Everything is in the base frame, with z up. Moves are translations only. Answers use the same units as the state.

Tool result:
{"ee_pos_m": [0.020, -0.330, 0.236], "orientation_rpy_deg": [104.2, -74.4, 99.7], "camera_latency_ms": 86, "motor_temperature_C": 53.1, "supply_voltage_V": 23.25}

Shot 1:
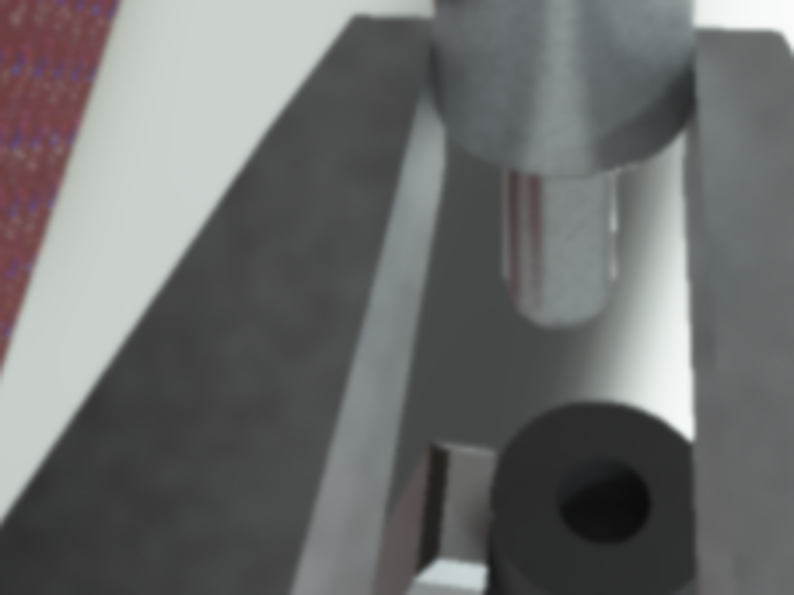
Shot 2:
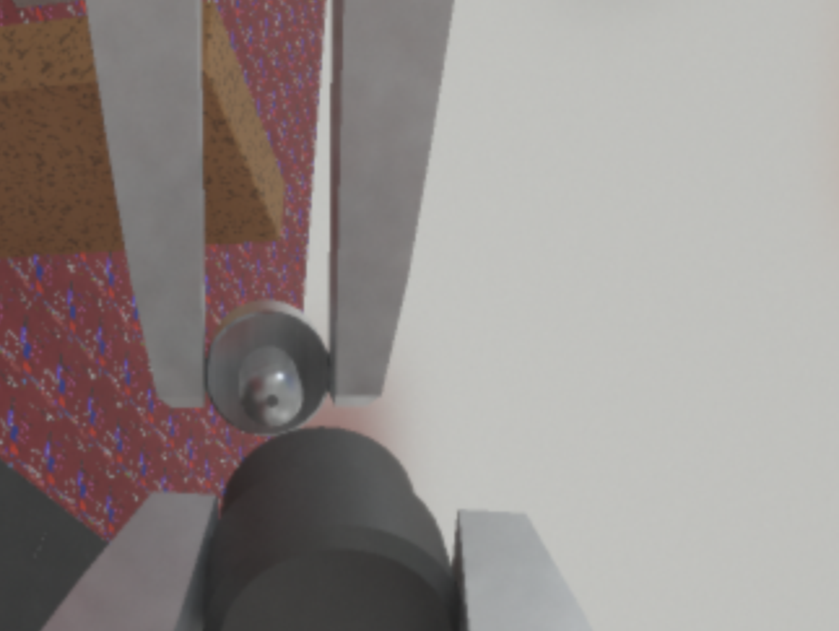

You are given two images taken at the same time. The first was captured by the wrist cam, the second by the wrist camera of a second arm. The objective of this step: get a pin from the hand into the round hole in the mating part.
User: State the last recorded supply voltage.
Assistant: 23.25 V
